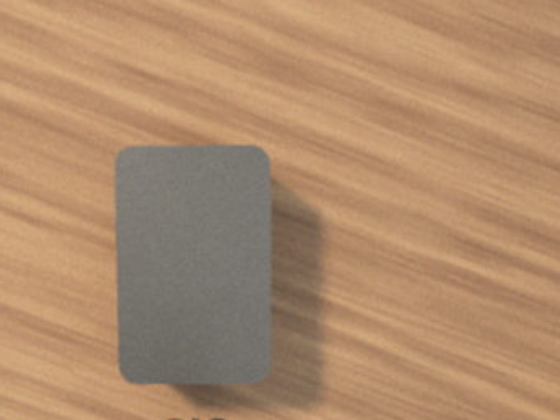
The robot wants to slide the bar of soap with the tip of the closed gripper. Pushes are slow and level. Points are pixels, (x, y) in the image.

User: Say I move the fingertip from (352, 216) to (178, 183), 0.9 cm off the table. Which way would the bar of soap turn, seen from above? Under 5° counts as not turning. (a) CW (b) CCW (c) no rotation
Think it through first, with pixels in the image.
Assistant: In the image, it goes mostly left.
The center of mass is at (195, 266).
The push's line passes above the center of mass.
Pushing left, above the center of mass, turns it counterclockwise.
Answer: b
